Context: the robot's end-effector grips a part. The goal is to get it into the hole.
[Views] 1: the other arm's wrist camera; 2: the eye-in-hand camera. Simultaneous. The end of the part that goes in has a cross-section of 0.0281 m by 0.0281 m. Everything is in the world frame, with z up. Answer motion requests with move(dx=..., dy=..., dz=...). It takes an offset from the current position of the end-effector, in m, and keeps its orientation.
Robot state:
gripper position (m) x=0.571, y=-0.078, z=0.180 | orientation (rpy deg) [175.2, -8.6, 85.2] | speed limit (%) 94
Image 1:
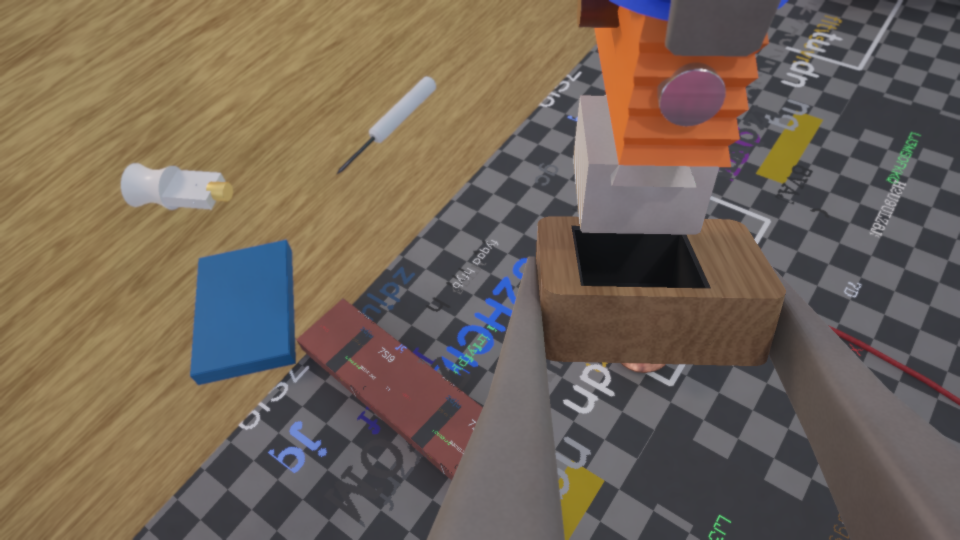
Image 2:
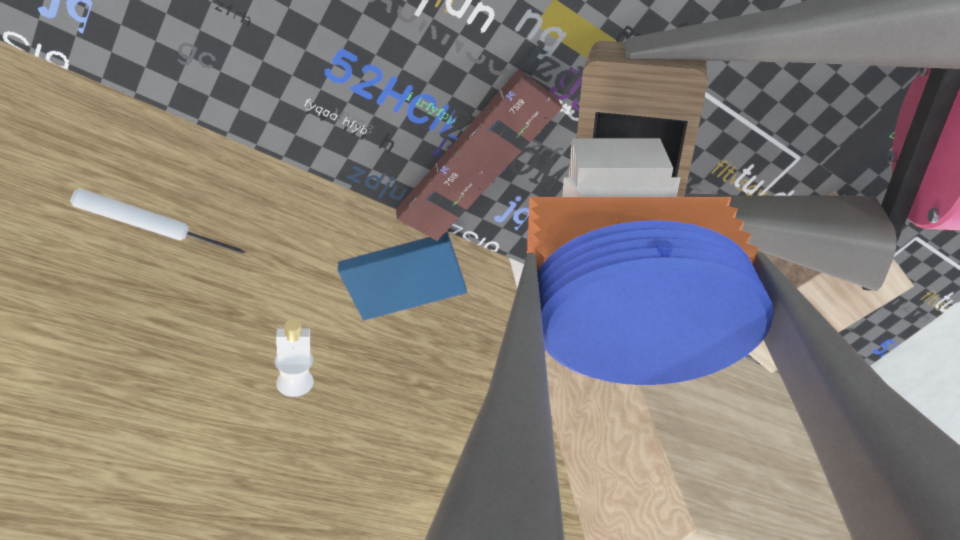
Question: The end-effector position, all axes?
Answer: x=0.571, y=-0.078, z=0.180
